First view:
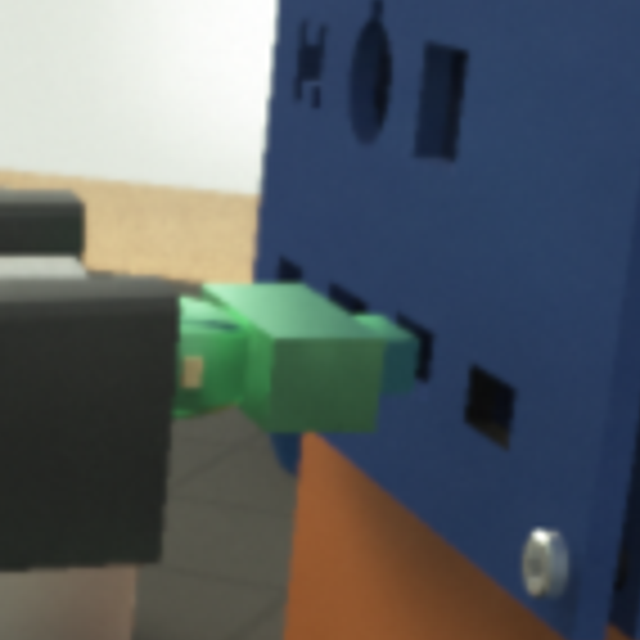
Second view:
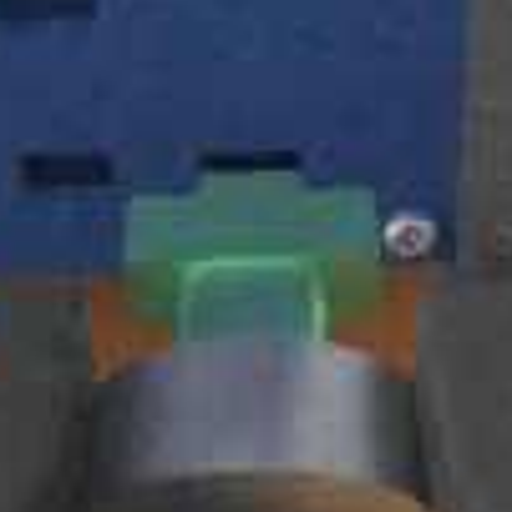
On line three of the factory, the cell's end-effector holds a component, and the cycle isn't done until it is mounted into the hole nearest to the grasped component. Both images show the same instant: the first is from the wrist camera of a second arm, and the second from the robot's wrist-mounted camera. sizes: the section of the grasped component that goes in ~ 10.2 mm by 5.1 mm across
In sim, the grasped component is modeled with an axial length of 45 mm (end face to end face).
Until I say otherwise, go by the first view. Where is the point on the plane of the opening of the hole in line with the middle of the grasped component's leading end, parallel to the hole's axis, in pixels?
(498, 353)

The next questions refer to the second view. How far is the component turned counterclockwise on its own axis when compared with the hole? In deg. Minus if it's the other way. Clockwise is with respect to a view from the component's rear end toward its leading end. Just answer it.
0

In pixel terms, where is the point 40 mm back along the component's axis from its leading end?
(253, 492)

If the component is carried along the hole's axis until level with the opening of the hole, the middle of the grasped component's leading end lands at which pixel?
(253, 136)

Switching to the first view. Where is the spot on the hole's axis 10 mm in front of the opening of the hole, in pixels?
(387, 407)

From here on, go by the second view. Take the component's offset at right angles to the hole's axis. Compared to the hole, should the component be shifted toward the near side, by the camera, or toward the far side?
Toward the far side, 5.2 mm.

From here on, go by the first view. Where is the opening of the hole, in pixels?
(489, 406)

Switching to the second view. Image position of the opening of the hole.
(251, 173)

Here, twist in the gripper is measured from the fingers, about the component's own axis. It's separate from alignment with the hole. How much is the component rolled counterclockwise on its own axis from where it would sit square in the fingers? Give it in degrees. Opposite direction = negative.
+3

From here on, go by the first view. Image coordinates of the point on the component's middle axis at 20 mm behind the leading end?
(187, 355)

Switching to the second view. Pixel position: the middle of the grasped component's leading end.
(253, 190)

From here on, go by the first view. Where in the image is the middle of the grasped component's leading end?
(397, 354)

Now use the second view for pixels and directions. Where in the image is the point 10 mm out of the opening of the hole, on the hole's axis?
(250, 229)

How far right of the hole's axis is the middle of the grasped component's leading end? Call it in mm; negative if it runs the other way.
+0.2

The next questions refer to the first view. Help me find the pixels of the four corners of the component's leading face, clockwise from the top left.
(382, 317), (419, 339), (413, 392), (377, 367)

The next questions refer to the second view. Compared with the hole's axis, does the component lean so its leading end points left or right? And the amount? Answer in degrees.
0 deg

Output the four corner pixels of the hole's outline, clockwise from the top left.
(199, 154), (300, 150), (301, 191), (203, 195)
